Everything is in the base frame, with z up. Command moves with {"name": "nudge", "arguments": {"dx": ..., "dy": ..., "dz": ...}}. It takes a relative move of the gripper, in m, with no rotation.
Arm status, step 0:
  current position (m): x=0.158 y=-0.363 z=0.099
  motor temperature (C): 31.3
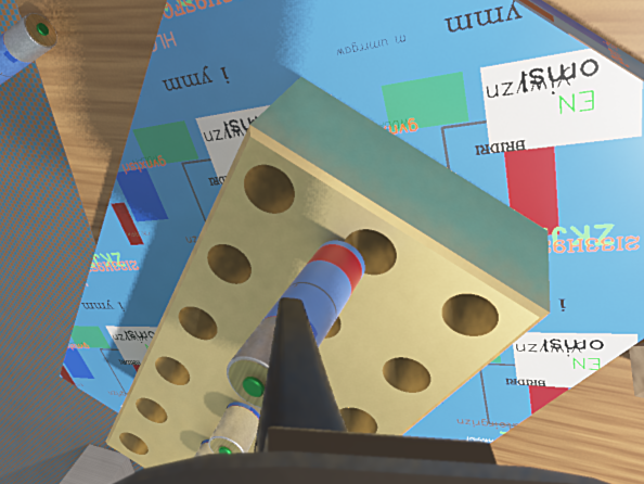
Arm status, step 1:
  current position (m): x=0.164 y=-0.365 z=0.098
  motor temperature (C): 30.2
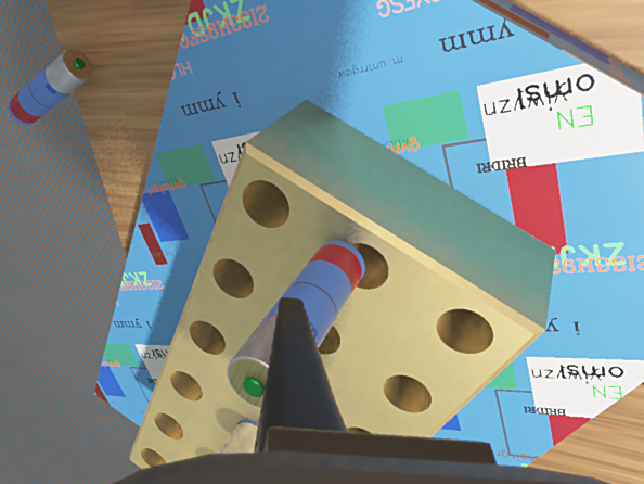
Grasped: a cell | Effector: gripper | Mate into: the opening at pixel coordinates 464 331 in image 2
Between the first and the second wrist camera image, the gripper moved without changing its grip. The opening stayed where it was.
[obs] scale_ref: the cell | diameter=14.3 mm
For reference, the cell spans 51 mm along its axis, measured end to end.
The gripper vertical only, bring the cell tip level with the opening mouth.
{"name": "nudge", "arguments": {"dx": 0.000, "dy": 0.000, "dz": 0.000}}
